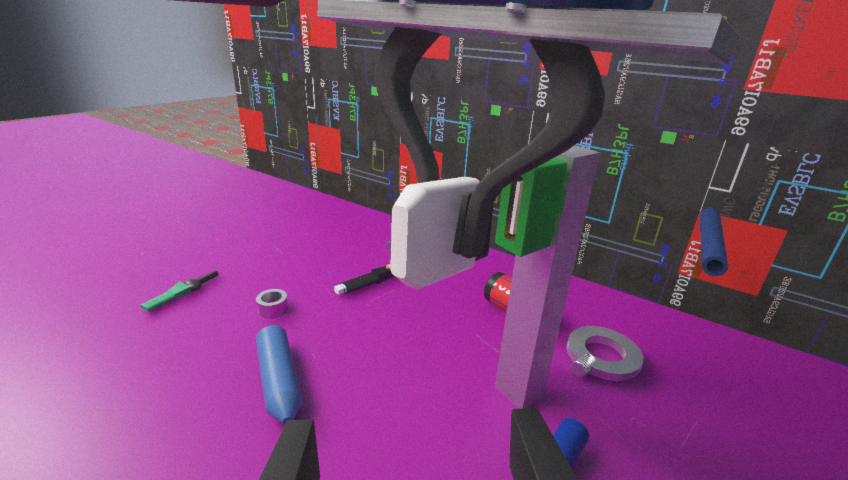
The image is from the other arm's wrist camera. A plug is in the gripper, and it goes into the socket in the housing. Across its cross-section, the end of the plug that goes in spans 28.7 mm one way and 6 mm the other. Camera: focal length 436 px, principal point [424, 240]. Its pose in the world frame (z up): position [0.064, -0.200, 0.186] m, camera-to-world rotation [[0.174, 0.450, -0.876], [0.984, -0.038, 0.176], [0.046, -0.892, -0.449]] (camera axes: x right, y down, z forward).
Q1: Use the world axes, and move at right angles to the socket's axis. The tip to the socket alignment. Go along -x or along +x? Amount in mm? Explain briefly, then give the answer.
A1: Move down in the image ≈ -0.5 mm, along [0.47, 0.23, -0.85]
Move farther from the camera ≈ 12.5 mm, along [-0.77, -0.37, -0.52]
x: -0.5 × 0.47 + 12.5 × -0.77 = -9.9 mm
So: -x, 9.9 mm

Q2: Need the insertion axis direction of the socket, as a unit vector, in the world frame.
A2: [-0.44, 0.90, 0.00]

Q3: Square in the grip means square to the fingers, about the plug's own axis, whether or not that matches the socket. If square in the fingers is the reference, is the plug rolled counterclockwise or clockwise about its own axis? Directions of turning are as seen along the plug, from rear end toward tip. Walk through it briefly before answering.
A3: Across its tip, its midline runs from [481, 256] to [488, 178]
Square in the fingers, that would run from [477, 254] to [493, 179]
So it's rolled about 7° counterclockwise
So: counterclockwise

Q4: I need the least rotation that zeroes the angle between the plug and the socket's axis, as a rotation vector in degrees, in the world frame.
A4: [7, 3, -12]

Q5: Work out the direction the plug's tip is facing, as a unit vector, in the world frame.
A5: [-0.61, 0.78, -0.13]

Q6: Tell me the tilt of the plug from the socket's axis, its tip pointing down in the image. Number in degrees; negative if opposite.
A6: 0

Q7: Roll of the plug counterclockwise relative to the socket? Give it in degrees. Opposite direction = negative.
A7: 7

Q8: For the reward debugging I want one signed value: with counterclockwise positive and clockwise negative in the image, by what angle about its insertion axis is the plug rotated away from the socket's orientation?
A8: 7°

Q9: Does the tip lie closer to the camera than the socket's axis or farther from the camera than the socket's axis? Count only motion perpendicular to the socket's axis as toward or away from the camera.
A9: closer

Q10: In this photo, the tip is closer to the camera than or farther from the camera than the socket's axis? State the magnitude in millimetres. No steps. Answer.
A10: closer, 12.5 mm

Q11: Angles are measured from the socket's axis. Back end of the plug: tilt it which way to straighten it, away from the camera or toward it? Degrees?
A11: Away from the camera, 14°

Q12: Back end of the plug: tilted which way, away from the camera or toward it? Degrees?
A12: Toward the camera, 14°
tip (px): [485, 218]
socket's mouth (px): [513, 209]
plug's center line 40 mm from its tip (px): [408, 239]
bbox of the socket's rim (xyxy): [504, 174, 523, 241]
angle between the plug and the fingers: 90°
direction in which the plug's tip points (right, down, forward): [0.66, -0.19, 0.73]
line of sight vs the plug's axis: 35°
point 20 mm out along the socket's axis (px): [477, 219]
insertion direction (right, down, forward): [0.81, -0.23, 0.54]
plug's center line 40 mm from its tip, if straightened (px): [389, 244]
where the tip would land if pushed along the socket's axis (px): [536, 204]
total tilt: 14°
